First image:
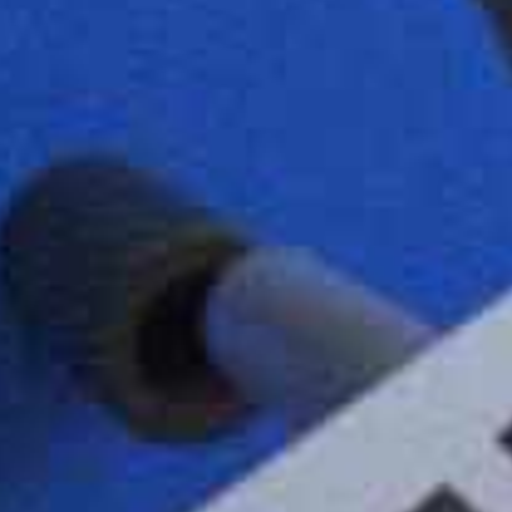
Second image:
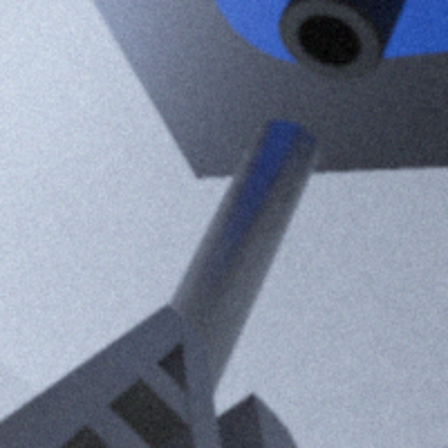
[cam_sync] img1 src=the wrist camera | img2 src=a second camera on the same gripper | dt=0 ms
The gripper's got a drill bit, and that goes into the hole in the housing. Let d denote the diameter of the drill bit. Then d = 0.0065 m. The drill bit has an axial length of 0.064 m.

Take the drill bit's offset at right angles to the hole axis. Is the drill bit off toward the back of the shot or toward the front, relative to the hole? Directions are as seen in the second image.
Toward the back

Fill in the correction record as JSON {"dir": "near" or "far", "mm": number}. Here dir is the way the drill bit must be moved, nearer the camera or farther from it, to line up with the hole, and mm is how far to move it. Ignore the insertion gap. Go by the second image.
{"dir": "near", "mm": 3.6}
